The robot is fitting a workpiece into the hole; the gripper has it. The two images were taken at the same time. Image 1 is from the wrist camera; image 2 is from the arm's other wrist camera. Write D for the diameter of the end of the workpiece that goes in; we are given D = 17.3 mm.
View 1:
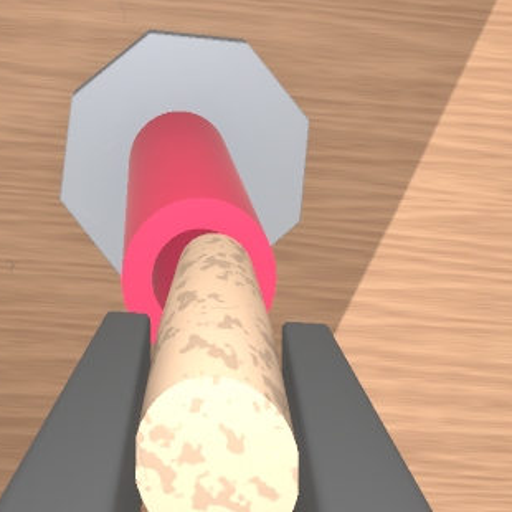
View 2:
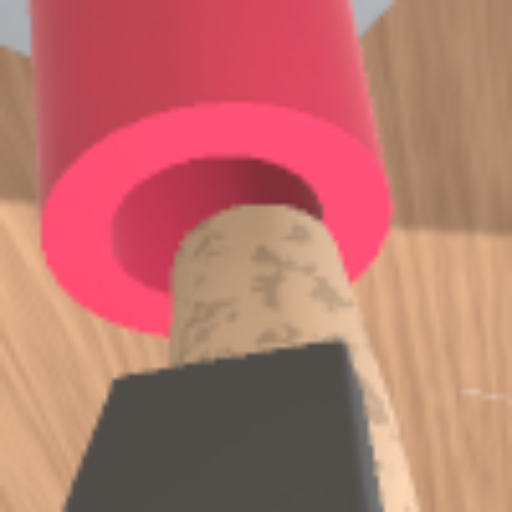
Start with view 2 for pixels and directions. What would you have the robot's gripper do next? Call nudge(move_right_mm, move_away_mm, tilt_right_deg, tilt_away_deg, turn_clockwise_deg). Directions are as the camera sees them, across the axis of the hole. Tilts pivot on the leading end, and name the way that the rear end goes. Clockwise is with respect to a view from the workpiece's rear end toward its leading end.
nudge(-2.8, -2.1, 0, 8, 0)
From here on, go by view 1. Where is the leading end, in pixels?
[215, 272]
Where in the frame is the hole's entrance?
[199, 277]
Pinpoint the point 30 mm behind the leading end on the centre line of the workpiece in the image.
[215, 406]
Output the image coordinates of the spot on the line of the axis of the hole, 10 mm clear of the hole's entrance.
[205, 313]
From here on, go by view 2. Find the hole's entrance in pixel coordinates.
[216, 231]
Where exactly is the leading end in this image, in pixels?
[255, 268]
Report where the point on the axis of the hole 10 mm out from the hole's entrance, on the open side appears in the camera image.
[229, 327]
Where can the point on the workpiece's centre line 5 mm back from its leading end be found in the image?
[262, 310]
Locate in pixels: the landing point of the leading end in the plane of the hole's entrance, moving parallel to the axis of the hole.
[252, 243]
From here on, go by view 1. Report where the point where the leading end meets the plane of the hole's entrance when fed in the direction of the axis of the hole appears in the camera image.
[213, 264]
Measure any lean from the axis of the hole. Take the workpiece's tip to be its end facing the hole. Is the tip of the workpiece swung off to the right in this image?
Yes.
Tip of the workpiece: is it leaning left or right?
Right.
